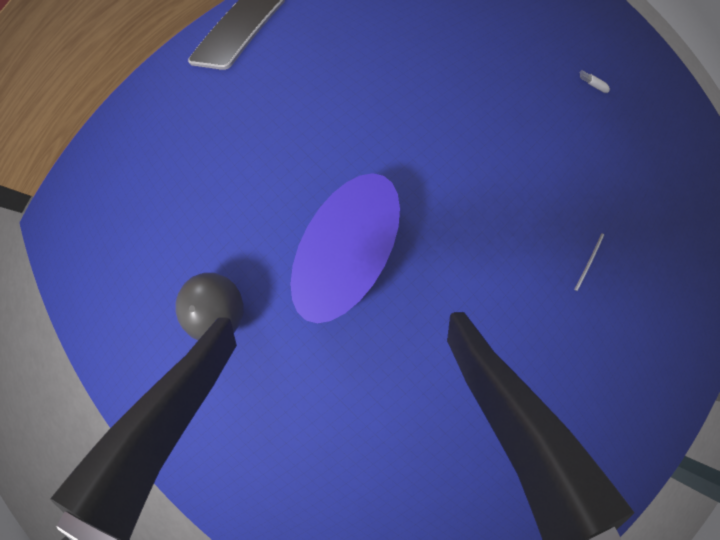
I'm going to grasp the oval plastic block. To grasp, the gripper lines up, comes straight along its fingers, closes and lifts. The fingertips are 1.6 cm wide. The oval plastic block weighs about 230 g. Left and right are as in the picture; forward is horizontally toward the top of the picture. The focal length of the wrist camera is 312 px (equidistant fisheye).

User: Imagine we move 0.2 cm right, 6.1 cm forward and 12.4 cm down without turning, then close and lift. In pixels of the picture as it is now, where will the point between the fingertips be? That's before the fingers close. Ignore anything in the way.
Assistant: (351, 242)

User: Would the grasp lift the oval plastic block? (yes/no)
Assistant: yes

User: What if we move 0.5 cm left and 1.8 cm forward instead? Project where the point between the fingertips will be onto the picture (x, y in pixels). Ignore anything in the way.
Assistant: (326, 290)

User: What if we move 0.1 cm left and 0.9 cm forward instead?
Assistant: (337, 313)

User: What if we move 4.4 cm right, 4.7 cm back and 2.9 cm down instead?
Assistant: (424, 409)

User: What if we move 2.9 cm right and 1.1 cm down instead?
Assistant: (403, 330)

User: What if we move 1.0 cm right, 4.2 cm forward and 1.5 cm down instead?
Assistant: (360, 242)

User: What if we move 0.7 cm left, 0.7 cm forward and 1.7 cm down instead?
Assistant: (327, 314)

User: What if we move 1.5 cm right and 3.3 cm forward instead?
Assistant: (373, 257)

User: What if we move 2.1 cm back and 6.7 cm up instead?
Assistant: (320, 452)
